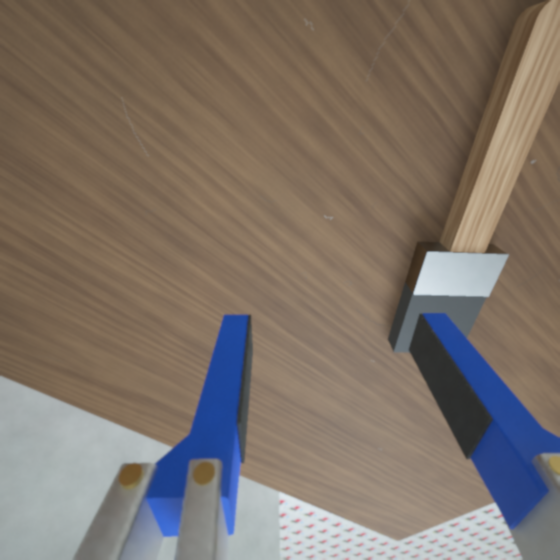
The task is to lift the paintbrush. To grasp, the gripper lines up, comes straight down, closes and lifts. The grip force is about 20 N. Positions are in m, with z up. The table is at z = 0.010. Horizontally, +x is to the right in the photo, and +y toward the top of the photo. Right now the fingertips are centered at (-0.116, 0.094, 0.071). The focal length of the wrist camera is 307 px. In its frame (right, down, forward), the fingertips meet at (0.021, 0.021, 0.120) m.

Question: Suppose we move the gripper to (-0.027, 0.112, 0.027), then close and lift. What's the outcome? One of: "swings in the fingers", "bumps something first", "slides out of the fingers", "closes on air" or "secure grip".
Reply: closes on air

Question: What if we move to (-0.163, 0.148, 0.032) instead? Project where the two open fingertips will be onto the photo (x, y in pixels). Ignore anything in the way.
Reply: (131, 166) and (288, 166)
